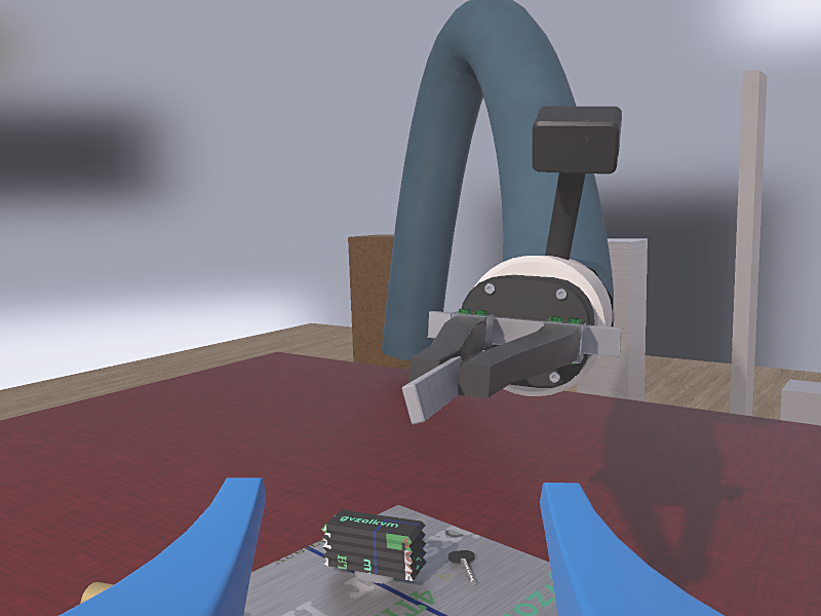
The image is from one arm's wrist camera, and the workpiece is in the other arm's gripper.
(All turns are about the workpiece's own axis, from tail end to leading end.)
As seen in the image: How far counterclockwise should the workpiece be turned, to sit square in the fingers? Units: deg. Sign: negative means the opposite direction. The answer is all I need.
-19
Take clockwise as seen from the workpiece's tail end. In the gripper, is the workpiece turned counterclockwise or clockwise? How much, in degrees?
clockwise, 19°
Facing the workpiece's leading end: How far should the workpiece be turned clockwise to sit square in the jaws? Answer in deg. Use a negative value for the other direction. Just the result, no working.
19
